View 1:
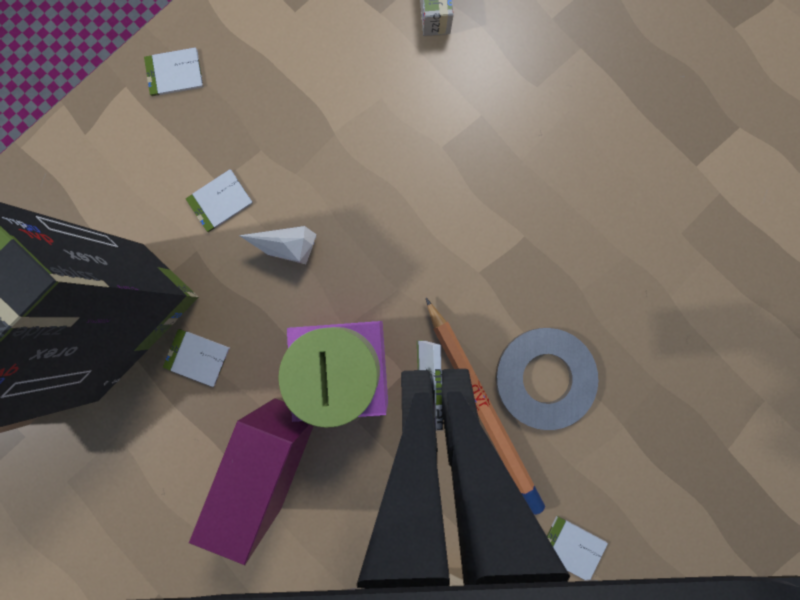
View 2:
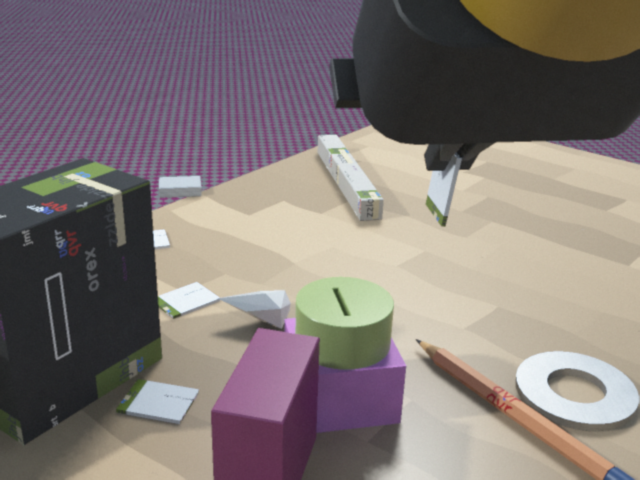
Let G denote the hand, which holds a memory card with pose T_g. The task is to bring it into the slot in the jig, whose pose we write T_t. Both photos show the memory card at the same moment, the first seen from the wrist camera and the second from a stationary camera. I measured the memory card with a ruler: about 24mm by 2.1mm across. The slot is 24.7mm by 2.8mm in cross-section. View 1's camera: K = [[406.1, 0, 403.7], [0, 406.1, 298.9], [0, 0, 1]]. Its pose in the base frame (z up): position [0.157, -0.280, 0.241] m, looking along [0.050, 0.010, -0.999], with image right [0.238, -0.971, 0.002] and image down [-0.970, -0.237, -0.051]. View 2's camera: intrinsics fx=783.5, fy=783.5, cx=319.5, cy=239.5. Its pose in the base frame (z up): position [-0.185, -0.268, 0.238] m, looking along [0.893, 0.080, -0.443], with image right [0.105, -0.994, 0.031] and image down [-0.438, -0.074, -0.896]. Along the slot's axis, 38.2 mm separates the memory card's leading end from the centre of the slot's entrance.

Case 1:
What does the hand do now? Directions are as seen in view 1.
Tilt the memory card's rear end 7° to the left, pivoting on its leading end. Roll it 2° anticlockwise, as seen from its rear end. Shift the memory card 42.2 mm to the left and 7.5 mm toward the bottom of the picture. Then slide it straight in.
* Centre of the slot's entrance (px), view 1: (323, 379)
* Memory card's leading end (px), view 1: (420, 373)
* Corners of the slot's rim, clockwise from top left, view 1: (319, 352), (325, 351), (328, 406), (322, 406)
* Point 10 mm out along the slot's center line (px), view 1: (319, 382)
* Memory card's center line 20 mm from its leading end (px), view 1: (430, 381)
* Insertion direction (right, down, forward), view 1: [0.00, 0.05, 1.00]
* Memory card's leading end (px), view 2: (435, 215)
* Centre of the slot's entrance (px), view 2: (341, 301)
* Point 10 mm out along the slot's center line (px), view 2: (342, 282)
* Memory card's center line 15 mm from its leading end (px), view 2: (442, 184)
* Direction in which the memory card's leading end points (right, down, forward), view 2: [-0.15, 0.90, 0.42]
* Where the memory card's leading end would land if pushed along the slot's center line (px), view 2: (427, 289)
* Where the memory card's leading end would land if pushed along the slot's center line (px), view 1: (416, 362)
